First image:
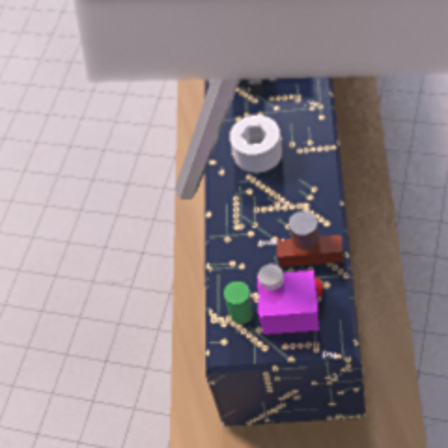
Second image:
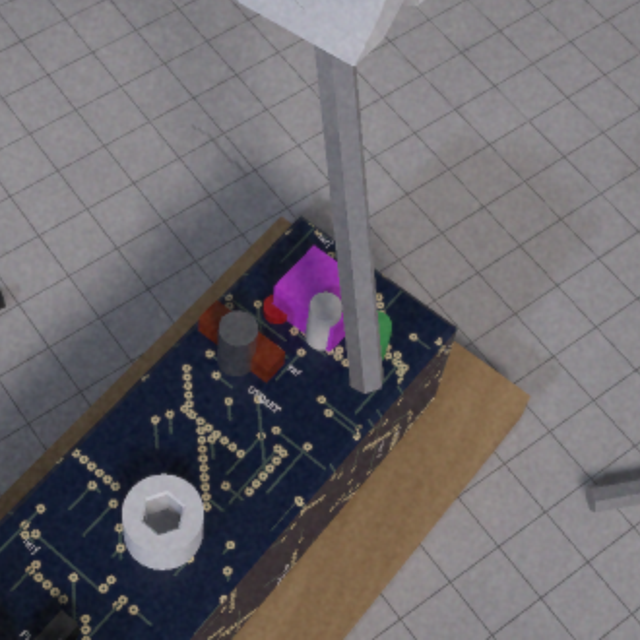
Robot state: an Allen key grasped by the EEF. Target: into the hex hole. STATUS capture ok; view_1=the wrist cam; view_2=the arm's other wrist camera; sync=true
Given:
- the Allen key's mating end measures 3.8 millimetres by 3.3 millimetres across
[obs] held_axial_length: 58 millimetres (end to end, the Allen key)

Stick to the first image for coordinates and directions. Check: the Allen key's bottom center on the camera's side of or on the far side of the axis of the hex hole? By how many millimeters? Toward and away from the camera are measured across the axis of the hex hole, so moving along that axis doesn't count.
camera's side, 19.2 mm
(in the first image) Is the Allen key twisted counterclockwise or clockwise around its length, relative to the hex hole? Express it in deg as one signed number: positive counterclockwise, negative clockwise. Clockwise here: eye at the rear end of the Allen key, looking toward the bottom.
0
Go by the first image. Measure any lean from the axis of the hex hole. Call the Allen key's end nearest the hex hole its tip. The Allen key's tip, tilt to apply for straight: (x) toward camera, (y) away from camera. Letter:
x
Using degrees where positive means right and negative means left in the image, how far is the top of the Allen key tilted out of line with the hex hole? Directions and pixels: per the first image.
17°
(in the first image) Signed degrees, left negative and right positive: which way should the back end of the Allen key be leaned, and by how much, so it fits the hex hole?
-17°
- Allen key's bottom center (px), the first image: [185, 191]
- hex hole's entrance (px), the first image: [254, 134]
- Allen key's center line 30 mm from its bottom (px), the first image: [221, 91]
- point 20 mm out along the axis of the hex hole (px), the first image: [240, 59]
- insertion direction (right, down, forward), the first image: [0.17, 0.61, 0.77]
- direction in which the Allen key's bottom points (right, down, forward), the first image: [-0.17, 0.49, 0.86]
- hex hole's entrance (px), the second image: [162, 512]
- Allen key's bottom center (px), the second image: [367, 382]
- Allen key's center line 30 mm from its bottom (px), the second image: [345, 156]
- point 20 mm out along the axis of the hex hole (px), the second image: [161, 438]
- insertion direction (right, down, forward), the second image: [-0.05, 0.56, 0.83]
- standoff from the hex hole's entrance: 13.3 mm
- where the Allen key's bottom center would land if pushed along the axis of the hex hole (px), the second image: [354, 434]
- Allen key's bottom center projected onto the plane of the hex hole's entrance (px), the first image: [198, 236]
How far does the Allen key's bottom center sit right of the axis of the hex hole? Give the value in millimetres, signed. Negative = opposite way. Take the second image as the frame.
+20.2
